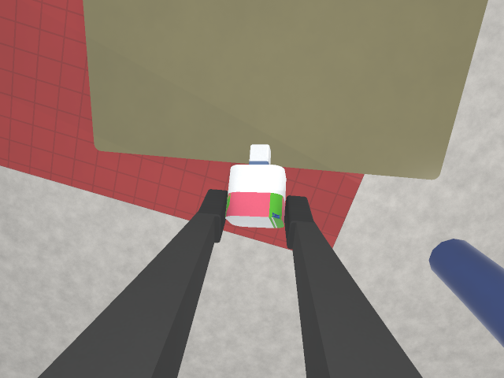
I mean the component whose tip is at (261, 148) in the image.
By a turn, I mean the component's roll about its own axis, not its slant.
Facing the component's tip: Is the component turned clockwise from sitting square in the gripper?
Yes
